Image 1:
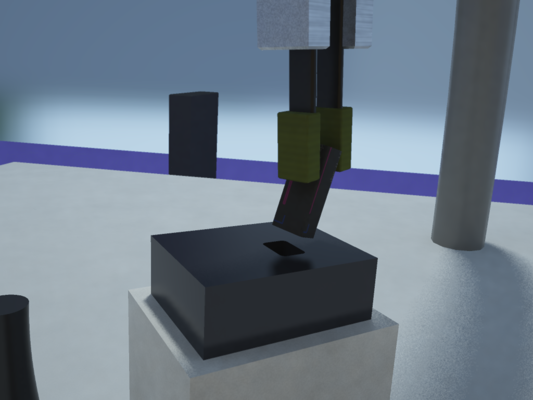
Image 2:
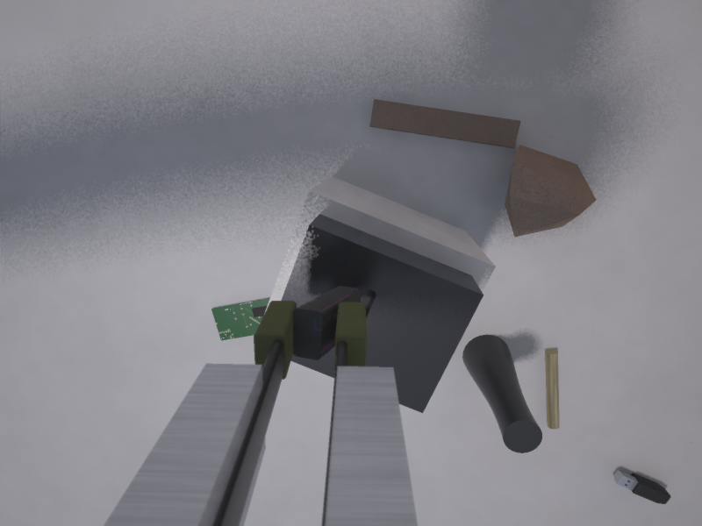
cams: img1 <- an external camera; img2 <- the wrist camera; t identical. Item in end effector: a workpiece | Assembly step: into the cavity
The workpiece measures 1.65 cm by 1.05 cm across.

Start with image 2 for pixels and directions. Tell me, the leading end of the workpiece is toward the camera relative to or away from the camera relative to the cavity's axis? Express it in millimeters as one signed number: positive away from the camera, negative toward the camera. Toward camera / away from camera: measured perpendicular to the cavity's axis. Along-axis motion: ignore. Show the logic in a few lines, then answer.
Image 2: tip at (348, 306), cavity at (356, 305)
Image 1: tip at (292, 231), cavity at (283, 248)
Let g be the gap along the axis, d the offset away from image 2's camera, and s the offset to the right in image 2
s ≈ -3.2 mm
In image 2 it looks 1.2 mm out along the axis: 0.36 g + 0.93 d + 0.02 s = 1.2
In image 1 it looks 7.2 mm out along the axis: 0.95 g + 0.24 d - 0.22 s = 7.2
Solving: g = 7.2 mm, d = -1.4 mm
Answer: -1.4
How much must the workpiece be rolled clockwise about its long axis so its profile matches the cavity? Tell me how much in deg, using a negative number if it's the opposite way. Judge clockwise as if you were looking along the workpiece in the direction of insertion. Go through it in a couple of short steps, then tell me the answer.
Across its tip, its midline runs from (347, 326) to (348, 286)
Matched to the cavity, that would run from (340, 324) to (355, 289)
So it's rolled about 20° counterclockwise
Answer: 20
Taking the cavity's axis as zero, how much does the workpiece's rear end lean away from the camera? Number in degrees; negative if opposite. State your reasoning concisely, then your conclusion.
Tip at (348, 306)
30 mm back along its center line: (317, 327)
If it were straight, that would be at (340, 338)
The difference has a component of 4.1 px toward the camera
At about 2.69 px/mm, that's 4.1 / 2.69 = 1.5 mm
Its rear end leans asin(1.5 / 30) = 3° that way, so its tip points away from the camera
Answer: -3
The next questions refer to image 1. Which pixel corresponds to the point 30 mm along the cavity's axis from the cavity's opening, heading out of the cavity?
(287, 178)
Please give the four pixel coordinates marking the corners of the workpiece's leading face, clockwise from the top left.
(270, 224), (284, 225), (314, 238), (301, 237)
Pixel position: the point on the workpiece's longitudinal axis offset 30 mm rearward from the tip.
(314, 163)
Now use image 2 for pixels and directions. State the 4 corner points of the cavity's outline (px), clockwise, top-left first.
(350, 281), (377, 292), (361, 328), (335, 318)
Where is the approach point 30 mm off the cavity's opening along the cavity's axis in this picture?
(350, 335)
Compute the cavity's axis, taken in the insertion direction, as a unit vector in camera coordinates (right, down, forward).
[0.08, -0.26, 0.96]
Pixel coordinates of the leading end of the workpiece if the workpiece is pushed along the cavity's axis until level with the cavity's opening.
(349, 300)
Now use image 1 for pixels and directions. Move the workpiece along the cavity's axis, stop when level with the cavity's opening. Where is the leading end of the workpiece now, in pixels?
(291, 247)
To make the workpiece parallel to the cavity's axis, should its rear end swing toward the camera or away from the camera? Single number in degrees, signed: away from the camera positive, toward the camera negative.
-9
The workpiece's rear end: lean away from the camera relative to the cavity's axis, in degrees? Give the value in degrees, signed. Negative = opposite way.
9
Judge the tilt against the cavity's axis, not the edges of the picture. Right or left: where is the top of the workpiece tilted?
right
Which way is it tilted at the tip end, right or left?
left
